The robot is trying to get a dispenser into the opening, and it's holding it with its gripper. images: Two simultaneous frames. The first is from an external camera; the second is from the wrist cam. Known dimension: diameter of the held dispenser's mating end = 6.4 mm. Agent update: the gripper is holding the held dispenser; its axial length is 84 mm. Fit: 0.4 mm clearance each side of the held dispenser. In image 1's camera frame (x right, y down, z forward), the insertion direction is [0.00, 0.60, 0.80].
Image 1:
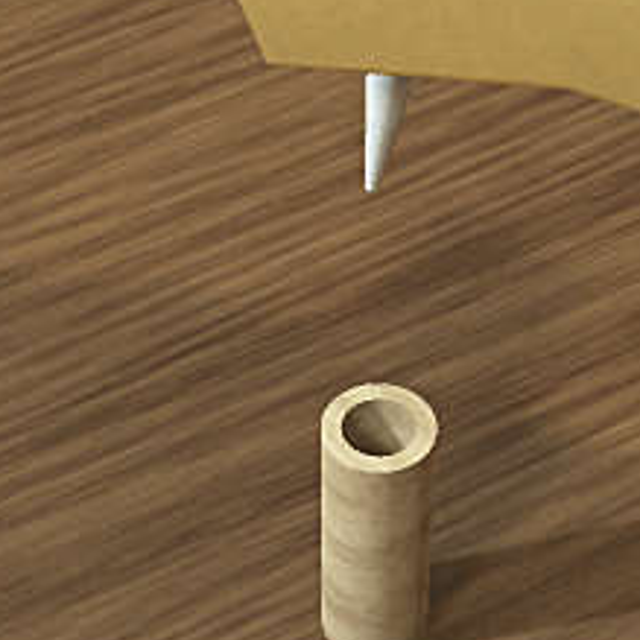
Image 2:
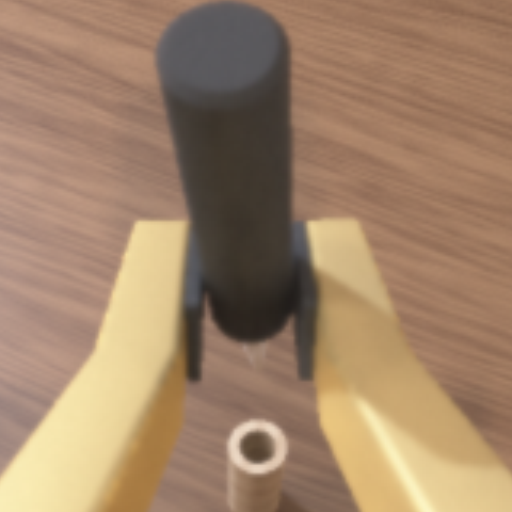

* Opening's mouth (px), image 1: [378, 427]
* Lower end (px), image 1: [372, 185]
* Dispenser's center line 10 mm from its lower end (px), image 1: [386, 109]
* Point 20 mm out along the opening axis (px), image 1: [382, 279]
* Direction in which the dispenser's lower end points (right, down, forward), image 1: [-0.10, 0.47, 0.88]
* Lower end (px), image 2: [258, 367]
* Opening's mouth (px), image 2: [257, 446]
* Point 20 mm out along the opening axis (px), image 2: [261, 401]
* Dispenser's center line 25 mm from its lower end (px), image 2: [251, 311]
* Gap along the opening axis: 32 mm
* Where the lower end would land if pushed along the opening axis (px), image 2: [253, 443]
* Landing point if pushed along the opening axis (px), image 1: [367, 429]
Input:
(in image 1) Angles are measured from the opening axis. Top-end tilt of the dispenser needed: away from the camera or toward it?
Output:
The top end needs tilting 8° away from the camera.
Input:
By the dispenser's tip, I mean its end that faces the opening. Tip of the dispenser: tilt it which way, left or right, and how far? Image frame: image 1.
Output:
6° to the right
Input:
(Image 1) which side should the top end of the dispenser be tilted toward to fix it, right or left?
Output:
left
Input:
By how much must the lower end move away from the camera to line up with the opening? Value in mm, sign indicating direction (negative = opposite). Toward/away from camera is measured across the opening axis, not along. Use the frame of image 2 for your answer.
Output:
-1
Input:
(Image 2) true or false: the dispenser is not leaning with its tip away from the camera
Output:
false
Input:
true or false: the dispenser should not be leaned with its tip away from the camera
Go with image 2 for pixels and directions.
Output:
true
